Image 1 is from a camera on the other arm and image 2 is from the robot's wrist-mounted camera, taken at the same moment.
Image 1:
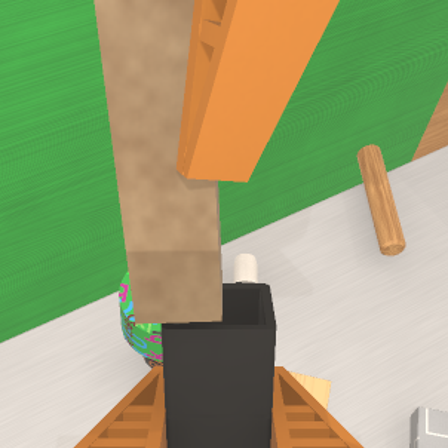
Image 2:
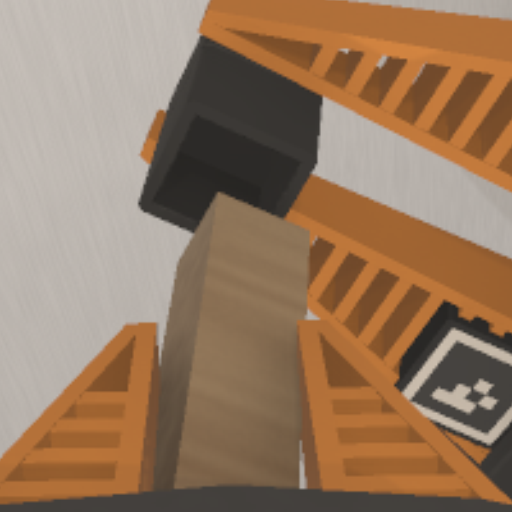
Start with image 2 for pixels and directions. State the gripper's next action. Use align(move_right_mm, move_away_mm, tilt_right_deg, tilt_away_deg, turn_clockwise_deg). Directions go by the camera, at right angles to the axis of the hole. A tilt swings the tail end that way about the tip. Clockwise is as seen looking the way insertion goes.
align(-3.2, -6.2, -2, -3, -1)

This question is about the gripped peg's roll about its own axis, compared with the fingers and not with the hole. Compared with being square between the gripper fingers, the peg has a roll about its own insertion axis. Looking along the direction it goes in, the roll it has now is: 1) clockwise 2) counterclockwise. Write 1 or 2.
1
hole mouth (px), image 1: (218, 304)
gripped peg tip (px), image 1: (181, 302)
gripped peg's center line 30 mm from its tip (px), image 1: (161, 63)
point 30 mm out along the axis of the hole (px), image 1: (218, 79)
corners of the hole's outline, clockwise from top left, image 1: (177, 287), (259, 287), (264, 323), (173, 323)
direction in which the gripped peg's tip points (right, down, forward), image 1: [0.04, 0.85, 0.53]
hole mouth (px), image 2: (225, 183)
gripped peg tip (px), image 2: (242, 246)
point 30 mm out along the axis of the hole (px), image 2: (189, 358)
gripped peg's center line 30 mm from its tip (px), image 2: (219, 446)
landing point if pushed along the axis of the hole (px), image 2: (244, 234)
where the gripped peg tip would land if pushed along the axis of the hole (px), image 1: (181, 319)
